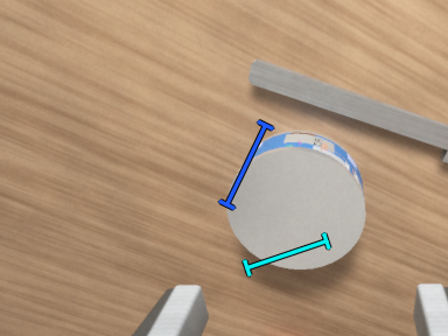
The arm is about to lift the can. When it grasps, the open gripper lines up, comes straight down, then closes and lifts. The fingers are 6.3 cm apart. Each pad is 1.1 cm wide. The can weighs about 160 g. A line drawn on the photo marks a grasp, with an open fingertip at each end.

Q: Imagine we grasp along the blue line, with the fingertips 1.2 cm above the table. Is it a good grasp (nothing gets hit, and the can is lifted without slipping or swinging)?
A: No
